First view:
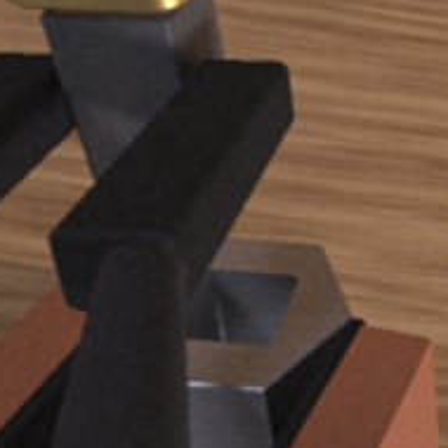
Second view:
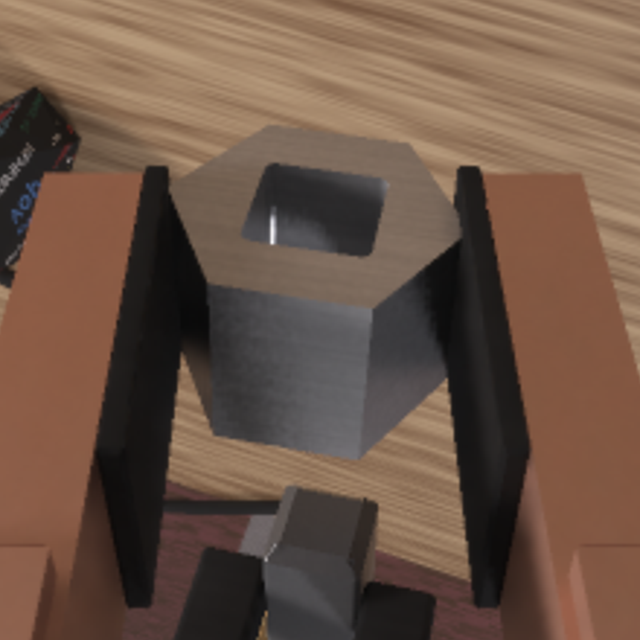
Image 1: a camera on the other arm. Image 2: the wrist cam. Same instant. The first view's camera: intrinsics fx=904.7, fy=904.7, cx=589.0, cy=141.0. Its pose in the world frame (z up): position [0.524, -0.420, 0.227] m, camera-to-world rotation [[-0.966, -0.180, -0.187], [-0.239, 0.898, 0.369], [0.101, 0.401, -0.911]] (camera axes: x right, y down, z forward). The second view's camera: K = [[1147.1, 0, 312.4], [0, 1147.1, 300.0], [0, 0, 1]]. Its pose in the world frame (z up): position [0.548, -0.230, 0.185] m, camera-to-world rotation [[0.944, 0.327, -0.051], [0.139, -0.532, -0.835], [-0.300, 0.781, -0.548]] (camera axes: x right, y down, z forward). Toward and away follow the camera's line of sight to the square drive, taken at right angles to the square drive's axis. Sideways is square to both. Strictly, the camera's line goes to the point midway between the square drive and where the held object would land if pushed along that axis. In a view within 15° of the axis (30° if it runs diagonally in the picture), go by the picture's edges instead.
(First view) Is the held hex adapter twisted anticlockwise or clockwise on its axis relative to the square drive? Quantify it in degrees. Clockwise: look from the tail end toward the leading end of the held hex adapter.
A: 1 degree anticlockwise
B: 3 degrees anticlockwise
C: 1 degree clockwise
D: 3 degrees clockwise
B
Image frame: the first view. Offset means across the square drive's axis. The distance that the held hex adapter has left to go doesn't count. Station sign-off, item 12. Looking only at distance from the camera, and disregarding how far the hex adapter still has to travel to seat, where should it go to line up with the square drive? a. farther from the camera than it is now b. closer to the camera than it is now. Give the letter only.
b
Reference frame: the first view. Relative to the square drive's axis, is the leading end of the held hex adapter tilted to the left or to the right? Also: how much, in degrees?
1 degree right
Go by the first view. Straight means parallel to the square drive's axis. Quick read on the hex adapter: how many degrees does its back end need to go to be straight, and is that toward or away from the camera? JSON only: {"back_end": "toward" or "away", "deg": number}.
{"back_end": "toward", "deg": 2}
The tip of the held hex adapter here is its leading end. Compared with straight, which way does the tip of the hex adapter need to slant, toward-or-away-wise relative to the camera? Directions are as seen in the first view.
Away from the camera
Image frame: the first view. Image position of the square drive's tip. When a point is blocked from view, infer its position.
[172, 162]
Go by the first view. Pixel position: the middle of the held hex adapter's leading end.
[238, 305]
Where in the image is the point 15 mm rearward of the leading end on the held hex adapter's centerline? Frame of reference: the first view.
[252, 377]
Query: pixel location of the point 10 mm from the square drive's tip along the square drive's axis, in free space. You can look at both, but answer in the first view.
[189, 227]
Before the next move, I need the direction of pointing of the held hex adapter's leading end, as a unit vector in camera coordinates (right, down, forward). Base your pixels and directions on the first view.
[0.08, -0.81, -0.58]
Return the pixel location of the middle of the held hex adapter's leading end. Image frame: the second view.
[309, 360]
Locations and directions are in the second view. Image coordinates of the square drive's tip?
[321, 522]
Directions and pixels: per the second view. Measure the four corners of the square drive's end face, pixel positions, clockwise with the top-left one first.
[292, 482], [370, 497], [353, 564], [271, 547]
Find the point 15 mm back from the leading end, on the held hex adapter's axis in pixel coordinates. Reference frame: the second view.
[314, 260]
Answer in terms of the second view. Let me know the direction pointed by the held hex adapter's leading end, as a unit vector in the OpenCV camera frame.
[-0.04, 0.73, 0.68]
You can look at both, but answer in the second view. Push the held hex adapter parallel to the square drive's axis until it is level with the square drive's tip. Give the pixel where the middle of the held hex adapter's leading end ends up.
[309, 501]
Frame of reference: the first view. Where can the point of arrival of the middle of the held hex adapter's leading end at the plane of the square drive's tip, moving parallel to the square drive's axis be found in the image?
[200, 148]
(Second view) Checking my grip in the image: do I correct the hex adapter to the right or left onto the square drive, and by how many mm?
Right, 1.6 mm
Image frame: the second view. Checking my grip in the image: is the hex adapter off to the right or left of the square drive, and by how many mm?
Left, 1.6 mm
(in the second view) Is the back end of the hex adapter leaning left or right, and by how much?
Right, 2°
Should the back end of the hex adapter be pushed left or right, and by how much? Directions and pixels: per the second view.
Left, 2°
